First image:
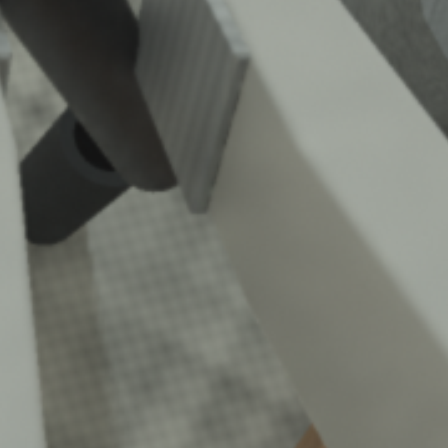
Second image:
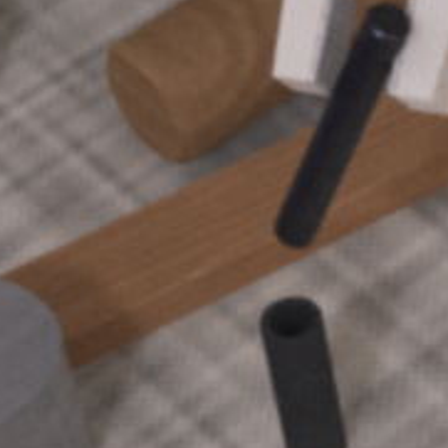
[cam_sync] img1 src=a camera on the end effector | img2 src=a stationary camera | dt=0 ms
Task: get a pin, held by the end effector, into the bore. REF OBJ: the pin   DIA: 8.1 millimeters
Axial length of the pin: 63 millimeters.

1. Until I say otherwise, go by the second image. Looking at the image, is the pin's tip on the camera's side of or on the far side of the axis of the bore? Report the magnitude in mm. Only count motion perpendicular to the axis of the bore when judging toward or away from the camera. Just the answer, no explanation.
5.2 mm to the far side
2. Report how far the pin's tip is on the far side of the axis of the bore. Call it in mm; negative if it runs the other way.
+5.2
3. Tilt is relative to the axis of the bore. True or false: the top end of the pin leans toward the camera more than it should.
True
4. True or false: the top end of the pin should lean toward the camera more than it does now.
False
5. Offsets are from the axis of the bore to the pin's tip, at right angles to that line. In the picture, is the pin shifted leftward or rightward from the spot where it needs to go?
It's shifted rightward.
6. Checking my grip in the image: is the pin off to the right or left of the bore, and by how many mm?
Right, 3.7 mm
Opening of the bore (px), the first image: [110, 136]
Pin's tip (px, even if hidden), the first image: [154, 153]
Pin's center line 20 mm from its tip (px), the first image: [125, 104]
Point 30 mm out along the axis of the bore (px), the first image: [195, 53]
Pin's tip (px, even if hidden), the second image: [294, 232]
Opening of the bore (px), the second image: [290, 320]
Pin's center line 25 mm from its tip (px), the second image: [330, 151]
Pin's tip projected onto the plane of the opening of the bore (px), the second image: [306, 295]
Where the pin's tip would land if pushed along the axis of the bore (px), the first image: [109, 191]
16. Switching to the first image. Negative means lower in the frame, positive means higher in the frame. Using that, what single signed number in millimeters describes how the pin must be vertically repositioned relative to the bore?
+6.4 mm
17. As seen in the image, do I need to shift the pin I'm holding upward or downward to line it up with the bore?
upward
